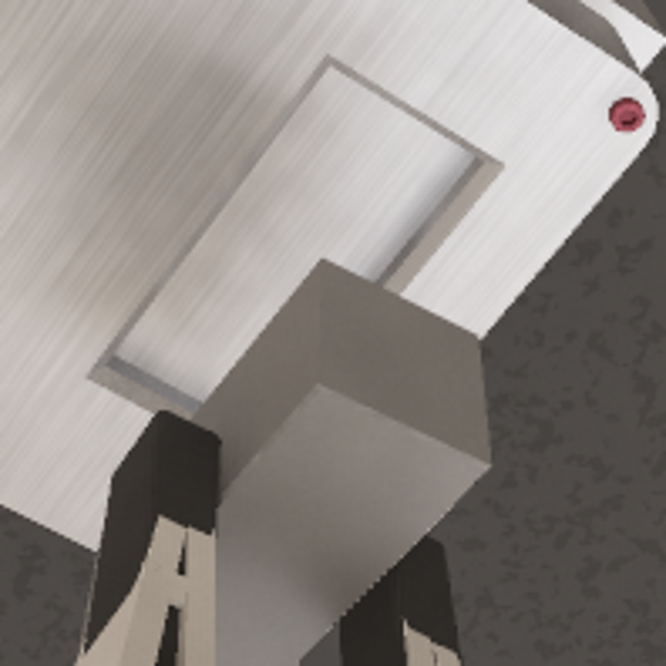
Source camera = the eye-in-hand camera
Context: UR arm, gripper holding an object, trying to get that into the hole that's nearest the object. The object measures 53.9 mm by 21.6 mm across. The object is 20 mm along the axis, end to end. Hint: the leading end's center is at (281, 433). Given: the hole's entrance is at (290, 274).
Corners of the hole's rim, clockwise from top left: (330, 72), (487, 168), (253, 455), (103, 374)
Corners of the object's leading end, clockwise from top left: (323, 258), (473, 333), (245, 582), (107, 523)
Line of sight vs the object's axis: 47°
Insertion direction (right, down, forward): [-0.03, -0.36, 0.93]
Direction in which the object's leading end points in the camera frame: [0.03, -0.49, 0.87]
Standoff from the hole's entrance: 32 mm
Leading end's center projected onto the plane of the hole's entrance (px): (280, 288)
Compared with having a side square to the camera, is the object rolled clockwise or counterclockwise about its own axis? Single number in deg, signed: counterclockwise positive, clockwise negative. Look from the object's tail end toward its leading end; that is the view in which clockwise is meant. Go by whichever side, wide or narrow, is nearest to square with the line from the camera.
-28
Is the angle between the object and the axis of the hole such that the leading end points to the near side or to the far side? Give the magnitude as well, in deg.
Near side, 9°
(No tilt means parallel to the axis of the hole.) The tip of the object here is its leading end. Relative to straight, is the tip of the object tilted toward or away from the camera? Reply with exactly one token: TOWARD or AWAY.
TOWARD
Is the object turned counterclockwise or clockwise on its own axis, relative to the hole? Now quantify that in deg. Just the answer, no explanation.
Counterclockwise, 3°
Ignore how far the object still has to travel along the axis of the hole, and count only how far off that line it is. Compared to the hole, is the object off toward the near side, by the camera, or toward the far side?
Toward the far side, 2 mm.
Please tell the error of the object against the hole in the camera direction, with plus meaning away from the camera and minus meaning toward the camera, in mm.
+2 mm
